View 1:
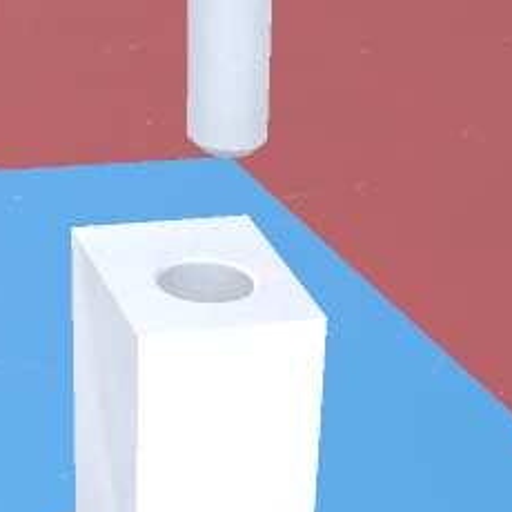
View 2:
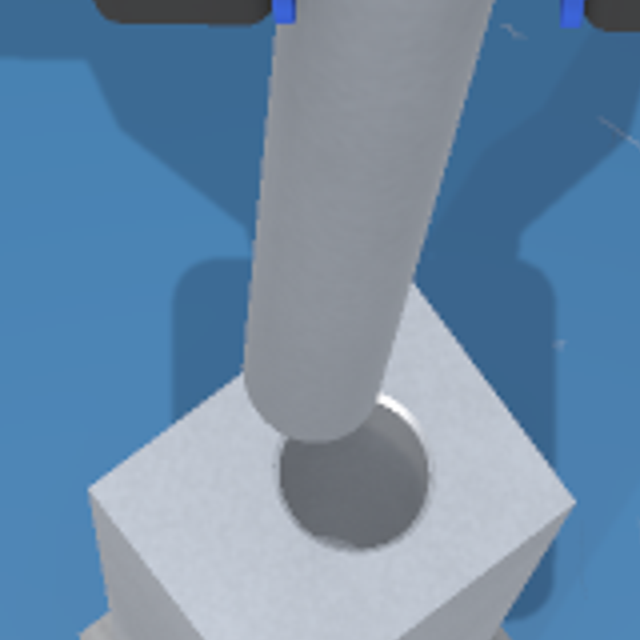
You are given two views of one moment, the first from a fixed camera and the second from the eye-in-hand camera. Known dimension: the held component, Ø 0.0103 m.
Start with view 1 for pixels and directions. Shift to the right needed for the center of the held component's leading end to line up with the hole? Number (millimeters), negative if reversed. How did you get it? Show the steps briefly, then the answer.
Tip at [227, 146], hole at [206, 279]
Gap along the axis ≈ 17.6 mm
Pushed straight in, it lands at [223, 266]
Its miss has a component of 16.2 px to the right
Scale that way ≈ 7.5 px/mm
Offset = 16.2 / 7.5 = 2.2 mm
Answer: -2.2

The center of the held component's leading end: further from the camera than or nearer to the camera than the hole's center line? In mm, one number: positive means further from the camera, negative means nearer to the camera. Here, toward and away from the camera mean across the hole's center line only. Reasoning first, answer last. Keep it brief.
View 1: tip at [227, 146], hole at [206, 279]
View 2: tip at [310, 380], hole at [355, 471]
Let g be the gap along the axis, d the offset away from view 1's camera, and s the offset to the right in view 1
s ≈ 2.2 mm
In view 1 it looks 17.7 mm out along the axis: 0.9 g + 0.44 d = 17.7
In view 2 it looks -4.8 mm across the axis (right is positive): -0.83 d - 0.55 s = -4.8
Solving: g = 17.6 mm, d = 4.3 mm
Answer: +4.3

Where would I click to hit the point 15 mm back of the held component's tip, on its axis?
[229, 37]

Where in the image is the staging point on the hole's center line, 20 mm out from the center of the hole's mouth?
[210, 140]

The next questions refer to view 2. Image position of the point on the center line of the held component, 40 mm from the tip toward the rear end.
[366, 90]

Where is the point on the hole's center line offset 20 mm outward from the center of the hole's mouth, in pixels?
[377, 378]

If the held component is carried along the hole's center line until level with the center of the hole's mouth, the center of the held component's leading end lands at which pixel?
[298, 462]
